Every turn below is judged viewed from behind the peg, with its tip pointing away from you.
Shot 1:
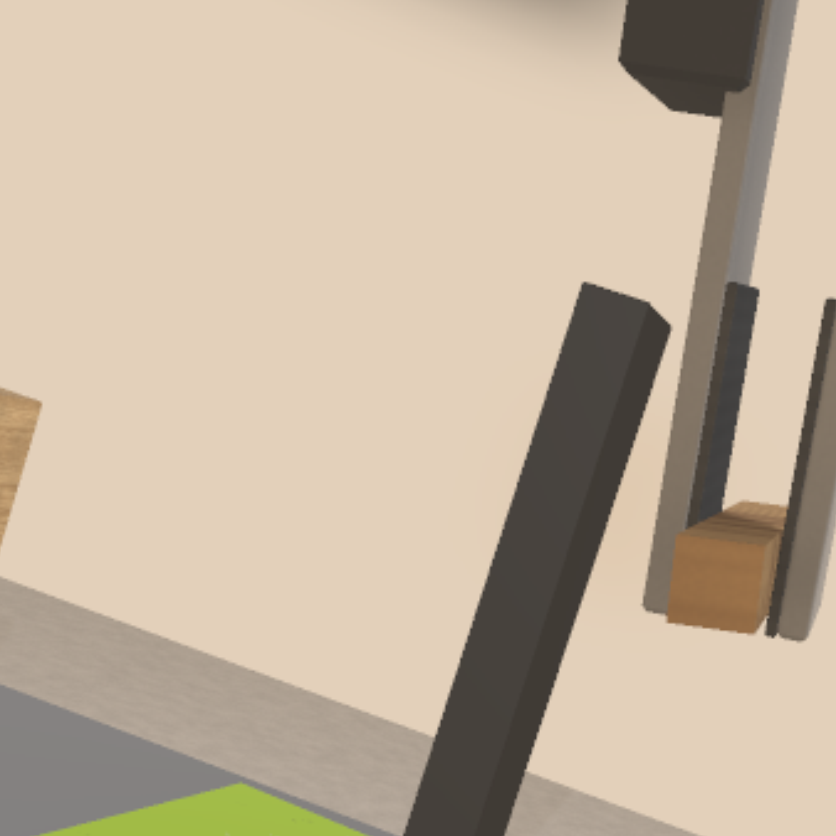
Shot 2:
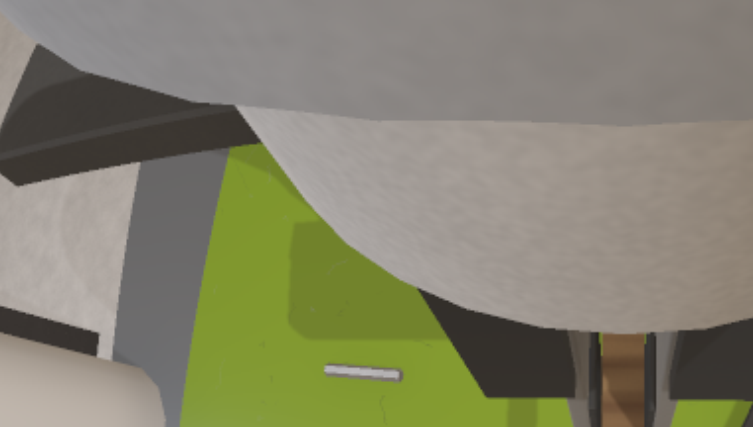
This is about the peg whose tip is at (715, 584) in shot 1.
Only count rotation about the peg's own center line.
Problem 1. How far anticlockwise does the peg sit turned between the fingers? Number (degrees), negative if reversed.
-3
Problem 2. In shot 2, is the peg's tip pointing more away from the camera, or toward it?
Away
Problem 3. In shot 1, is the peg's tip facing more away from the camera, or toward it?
Toward
